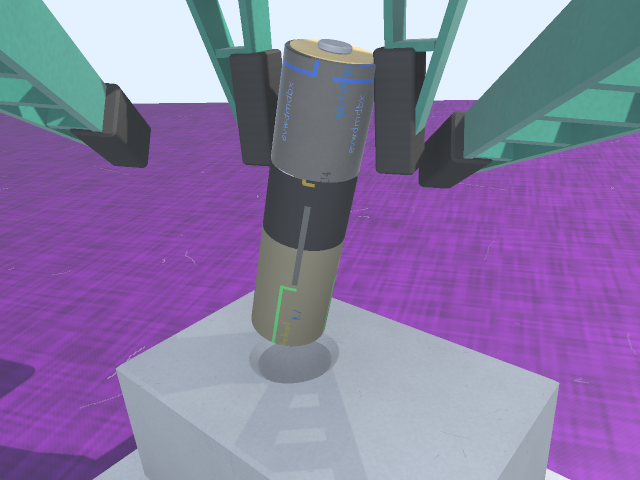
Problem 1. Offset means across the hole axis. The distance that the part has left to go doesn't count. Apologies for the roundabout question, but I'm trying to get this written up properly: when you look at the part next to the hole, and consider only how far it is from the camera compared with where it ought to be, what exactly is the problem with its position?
It's too far from the camera

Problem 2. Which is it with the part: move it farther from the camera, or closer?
Move it closer to the camera, 1 mm.

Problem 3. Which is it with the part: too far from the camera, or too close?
Too far from the camera, 1 mm.

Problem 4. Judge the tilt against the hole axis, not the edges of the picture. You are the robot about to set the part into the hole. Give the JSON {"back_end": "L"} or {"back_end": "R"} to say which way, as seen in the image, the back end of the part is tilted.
{"back_end": "R"}

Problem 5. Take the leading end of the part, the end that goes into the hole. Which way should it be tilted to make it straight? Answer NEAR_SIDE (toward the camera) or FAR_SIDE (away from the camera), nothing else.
NEAR_SIDE

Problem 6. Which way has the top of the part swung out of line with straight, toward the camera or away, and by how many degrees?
Toward the camera, 9°
